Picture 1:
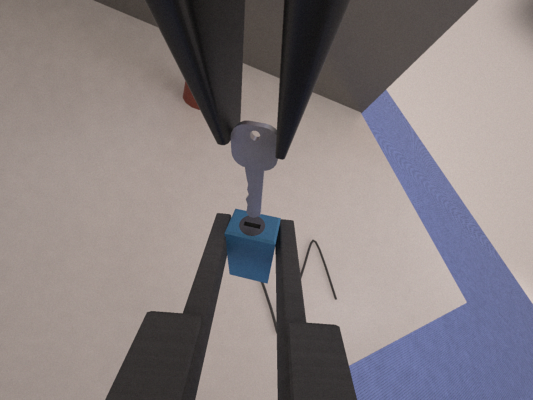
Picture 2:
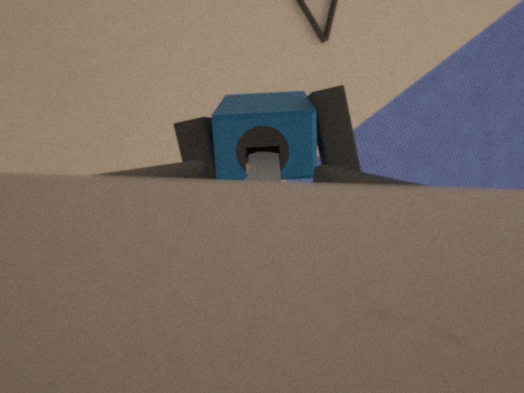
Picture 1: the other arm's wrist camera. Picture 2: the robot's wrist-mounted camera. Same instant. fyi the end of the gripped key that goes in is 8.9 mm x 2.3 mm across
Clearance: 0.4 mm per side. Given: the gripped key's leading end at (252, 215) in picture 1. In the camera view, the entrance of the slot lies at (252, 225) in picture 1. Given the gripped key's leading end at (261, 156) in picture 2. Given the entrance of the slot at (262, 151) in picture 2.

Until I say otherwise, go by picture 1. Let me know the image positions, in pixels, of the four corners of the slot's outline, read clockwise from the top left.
(244, 221), (260, 224), (259, 229), (243, 225)
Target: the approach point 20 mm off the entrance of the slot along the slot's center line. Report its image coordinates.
(253, 201)
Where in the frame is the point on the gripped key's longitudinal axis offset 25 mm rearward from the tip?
(254, 181)
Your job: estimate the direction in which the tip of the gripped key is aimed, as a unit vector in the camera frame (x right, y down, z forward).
[-0.08, 0.70, 0.71]
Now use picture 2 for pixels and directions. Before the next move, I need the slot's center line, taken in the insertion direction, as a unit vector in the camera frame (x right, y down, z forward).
[0.01, -0.29, 0.96]
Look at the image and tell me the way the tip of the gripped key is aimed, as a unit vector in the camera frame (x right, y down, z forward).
[0.01, -0.29, 0.96]
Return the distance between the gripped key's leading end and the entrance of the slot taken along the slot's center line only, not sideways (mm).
7.7
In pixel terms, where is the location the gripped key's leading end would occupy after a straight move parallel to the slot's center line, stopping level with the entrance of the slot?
(262, 150)
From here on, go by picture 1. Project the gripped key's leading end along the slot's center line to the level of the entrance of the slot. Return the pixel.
(252, 224)
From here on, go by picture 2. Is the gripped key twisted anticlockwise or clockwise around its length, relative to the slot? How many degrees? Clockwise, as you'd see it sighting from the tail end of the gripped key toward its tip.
0°
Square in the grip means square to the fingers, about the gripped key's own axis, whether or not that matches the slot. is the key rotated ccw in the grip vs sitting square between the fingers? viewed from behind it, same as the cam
yes
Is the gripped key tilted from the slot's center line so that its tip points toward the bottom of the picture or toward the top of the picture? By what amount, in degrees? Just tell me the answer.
0°
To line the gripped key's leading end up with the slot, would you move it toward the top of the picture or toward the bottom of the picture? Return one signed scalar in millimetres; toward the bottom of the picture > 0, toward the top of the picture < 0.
0.5
